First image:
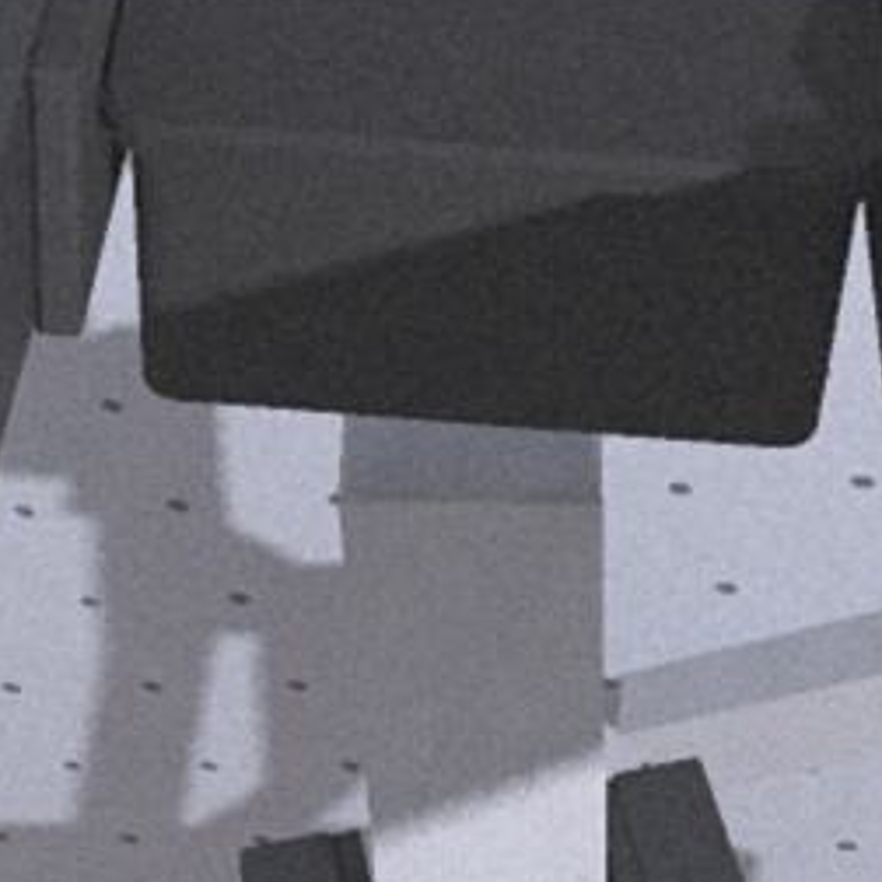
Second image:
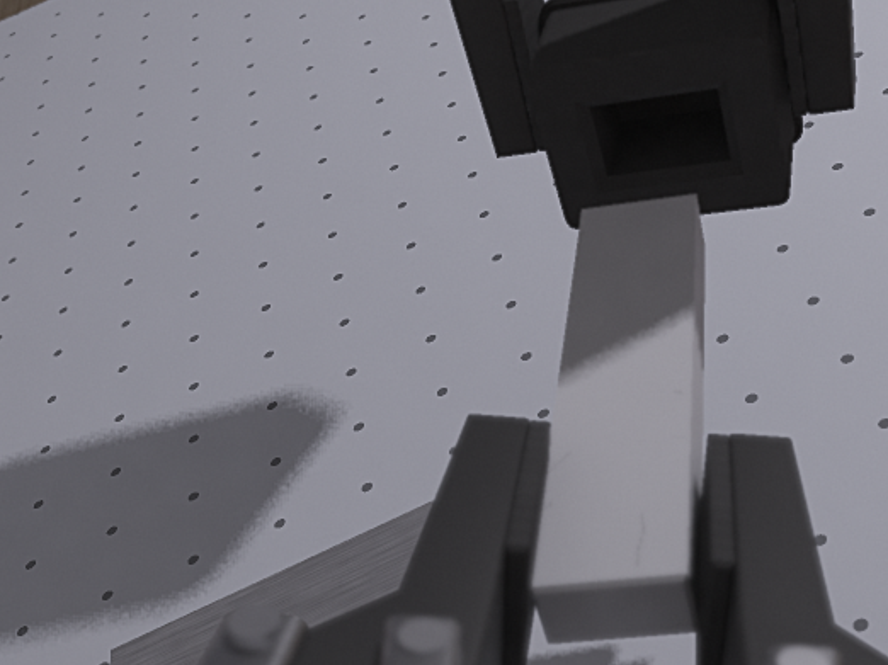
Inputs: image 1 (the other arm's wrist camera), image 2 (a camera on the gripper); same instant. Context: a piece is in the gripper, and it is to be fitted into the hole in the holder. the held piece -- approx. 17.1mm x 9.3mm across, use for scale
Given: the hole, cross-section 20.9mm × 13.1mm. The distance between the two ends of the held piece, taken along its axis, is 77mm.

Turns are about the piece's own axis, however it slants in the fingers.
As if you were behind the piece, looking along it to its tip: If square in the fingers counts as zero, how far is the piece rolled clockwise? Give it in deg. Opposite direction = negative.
-14

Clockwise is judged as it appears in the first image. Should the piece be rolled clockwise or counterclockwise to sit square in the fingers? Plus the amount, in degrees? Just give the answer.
14° counterclockwise

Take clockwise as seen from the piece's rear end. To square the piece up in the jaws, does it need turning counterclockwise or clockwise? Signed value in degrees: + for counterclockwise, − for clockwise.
-14

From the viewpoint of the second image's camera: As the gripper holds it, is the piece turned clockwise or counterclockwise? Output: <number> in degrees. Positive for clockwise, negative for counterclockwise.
-14
